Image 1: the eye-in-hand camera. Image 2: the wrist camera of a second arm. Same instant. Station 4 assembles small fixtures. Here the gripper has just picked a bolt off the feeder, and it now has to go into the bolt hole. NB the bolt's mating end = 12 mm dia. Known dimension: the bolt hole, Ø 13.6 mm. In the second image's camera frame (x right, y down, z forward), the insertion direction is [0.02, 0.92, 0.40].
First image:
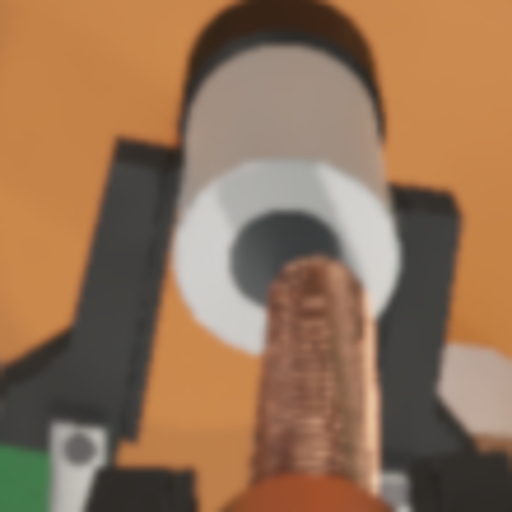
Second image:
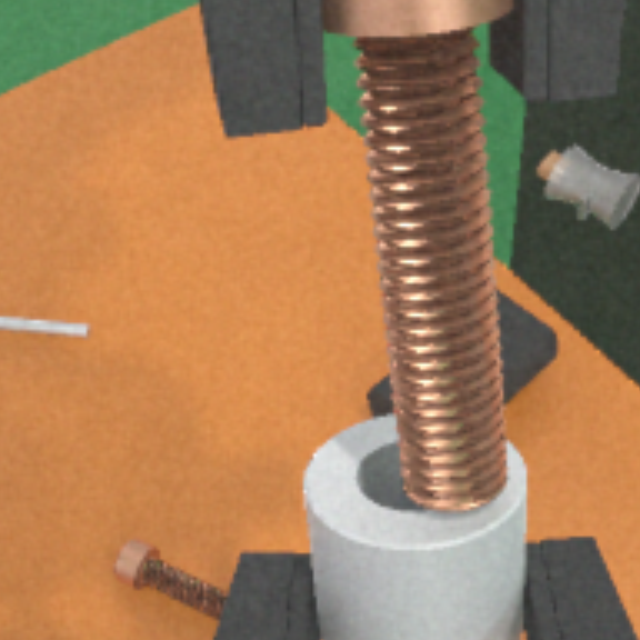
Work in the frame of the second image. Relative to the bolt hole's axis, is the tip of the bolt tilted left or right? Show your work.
Tip at (455, 482)
50 mm back along its center line: (415, 41)
If it were straight, that would be at (448, 45)
The difference has a component of 32.6 px left
At about 10.81 px/mm, that's 32.6 / 10.81 = 3.0 mm
Its rear end leans asin(3.0 / 50) = 3° that way, so its tip points right
=> right
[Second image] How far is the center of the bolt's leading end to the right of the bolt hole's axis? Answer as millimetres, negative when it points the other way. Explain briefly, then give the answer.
Tip at (455, 482), bolt hole at (415, 474)
Gap along the axis ≈ 1.5 mm
Pushed straight in, it lands at (456, 492)
Its miss has a component of 40.5 px right
Scale that way ≈ 8.87 px/mm
Offset = 40.5 / 8.87 = 4.6 mm
=> +4.6
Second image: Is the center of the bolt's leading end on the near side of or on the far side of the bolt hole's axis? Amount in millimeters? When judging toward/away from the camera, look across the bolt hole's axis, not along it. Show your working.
The second image: tip at (455, 482), bolt hole at (415, 474)
The first image: tip at (319, 302), bolt hole at (286, 261)
Let g be the gap along the axis, d the offset away from the second image's camera, and s the offset to the right in the second image
s ≈ 4.6 mm
In the second image it looks -1.1 mm out along the axis: 0.79 g + 0.61 d - 0.01 s = -1.1
In the first image it looks 4.8 mm out along the axis: 0.46 g - 0.87 d + 0.21 s = 4.8
Solving: g = 1.5 mm, d = -3.6 mm
=> 3.6 mm to the near side
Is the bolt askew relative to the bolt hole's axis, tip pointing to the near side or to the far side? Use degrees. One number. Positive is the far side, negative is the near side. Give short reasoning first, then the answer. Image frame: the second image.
Tip at (455, 482)
50 mm back along its center line: (415, 41)
If it were straight, that would be at (448, 45)
The difference has a component of 6.3 px to the far side
At about 3.11 px/mm, that's 6.3 / 3.11 = 2.0 mm
Its rear end leans asin(2.0 / 50) = 2° that way, so its tip points to the near side
=> -2
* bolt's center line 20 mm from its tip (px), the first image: (315, 384)
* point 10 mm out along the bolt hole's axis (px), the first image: (287, 303)
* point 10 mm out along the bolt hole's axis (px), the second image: (412, 402)
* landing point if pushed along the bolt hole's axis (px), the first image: (318, 296)
